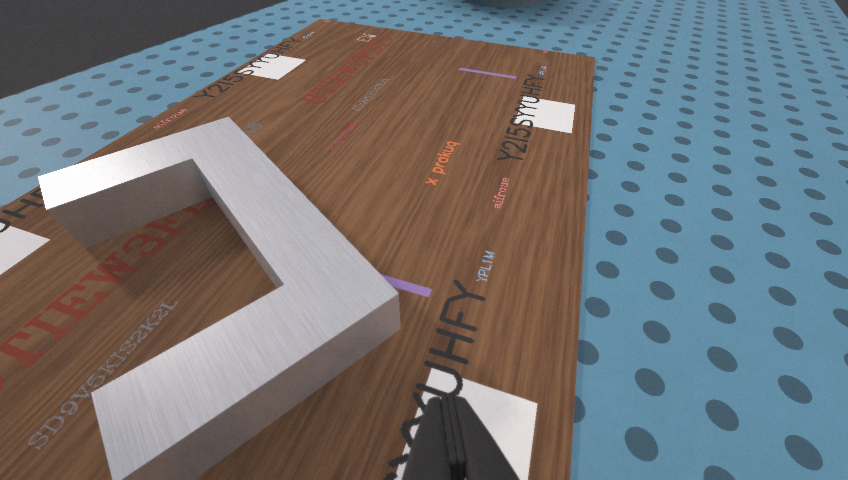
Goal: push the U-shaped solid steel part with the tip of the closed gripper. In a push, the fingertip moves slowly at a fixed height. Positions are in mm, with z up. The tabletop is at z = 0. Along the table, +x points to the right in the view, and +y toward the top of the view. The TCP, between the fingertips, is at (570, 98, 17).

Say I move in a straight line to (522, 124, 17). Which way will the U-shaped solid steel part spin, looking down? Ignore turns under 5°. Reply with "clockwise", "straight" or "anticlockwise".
straight

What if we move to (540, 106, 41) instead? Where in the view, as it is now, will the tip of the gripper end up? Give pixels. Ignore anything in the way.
(342, 341)

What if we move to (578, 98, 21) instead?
(475, 398)

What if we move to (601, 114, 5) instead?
(527, 370)

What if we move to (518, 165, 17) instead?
(319, 240)
